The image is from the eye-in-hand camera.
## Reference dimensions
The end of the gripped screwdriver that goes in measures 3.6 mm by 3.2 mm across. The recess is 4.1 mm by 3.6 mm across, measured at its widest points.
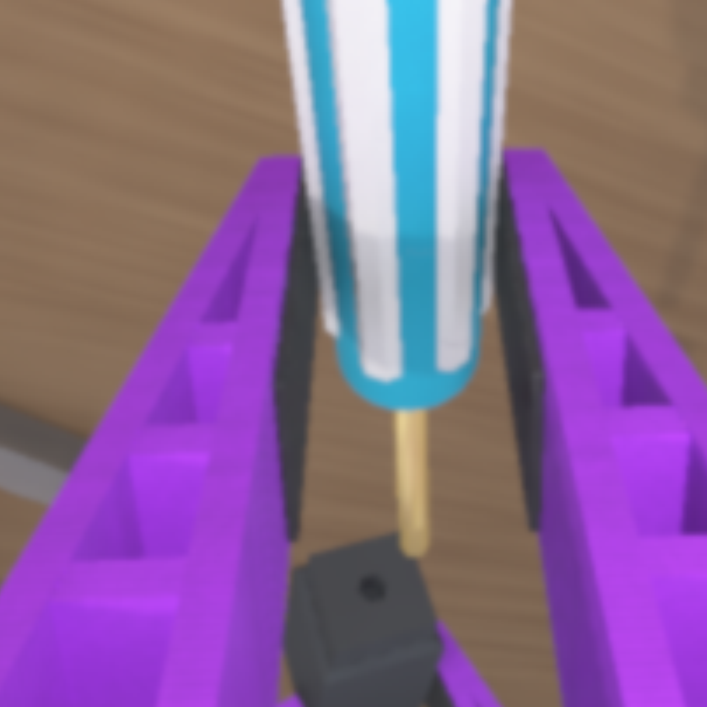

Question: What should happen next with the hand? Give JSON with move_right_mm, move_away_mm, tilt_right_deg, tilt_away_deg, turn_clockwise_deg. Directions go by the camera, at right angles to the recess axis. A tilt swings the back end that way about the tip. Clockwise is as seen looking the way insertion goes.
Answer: {"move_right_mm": -3.8, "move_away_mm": -3.9, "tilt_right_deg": 7, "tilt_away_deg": 6, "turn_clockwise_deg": -16}

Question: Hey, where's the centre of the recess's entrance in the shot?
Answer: (372, 588)

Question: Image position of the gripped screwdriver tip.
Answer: (414, 545)

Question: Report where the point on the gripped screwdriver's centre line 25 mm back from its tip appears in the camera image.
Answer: (412, 464)

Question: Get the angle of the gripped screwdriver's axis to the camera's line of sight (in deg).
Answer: 21

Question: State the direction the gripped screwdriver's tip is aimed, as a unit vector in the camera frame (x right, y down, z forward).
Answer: [-0.01, 0.63, 0.78]

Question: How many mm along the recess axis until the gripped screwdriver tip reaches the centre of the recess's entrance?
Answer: 7 mm

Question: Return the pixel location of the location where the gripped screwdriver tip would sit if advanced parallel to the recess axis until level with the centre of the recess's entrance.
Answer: (407, 569)

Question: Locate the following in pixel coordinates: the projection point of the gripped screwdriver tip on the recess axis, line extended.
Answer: (379, 564)

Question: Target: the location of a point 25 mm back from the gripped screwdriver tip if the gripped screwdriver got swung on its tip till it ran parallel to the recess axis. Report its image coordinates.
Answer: (442, 452)
